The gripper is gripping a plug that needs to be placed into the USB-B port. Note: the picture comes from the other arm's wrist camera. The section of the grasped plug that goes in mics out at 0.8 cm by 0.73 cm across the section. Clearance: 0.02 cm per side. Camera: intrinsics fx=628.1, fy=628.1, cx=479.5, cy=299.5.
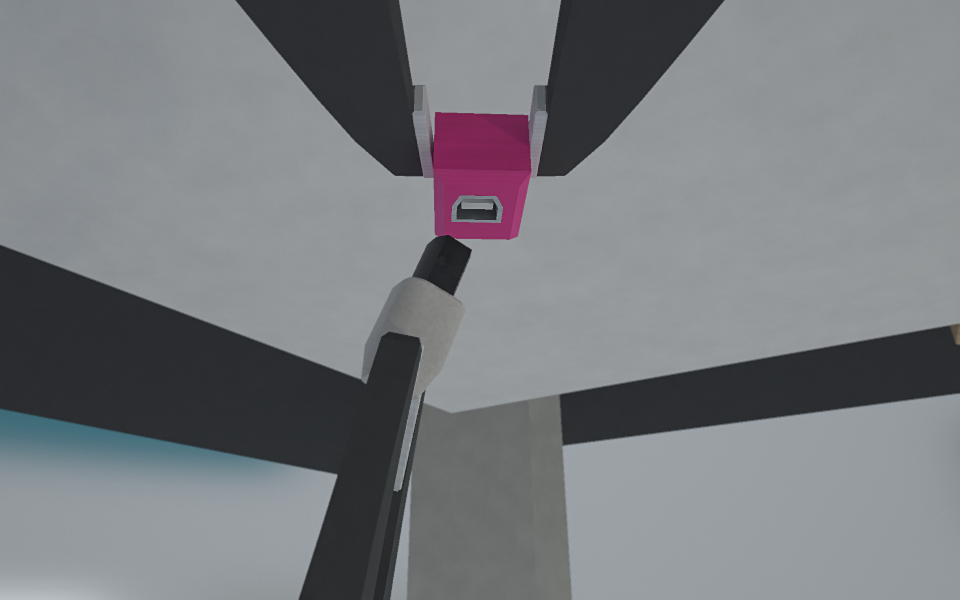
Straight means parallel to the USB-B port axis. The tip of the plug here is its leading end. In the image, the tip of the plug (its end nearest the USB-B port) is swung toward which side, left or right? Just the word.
right
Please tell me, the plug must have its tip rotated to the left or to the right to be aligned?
To the left.
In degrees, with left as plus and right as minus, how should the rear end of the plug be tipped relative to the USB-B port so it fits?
-20°
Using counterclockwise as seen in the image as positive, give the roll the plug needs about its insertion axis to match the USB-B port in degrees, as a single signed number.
27
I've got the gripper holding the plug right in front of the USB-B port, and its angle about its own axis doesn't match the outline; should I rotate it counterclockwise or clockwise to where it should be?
Rotate it 27° counterclockwise.
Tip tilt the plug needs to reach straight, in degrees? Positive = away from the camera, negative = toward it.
-2°
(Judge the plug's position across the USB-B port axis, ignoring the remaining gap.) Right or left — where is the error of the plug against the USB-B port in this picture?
Left
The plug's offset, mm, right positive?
-5.0 mm
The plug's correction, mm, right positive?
5.0 mm
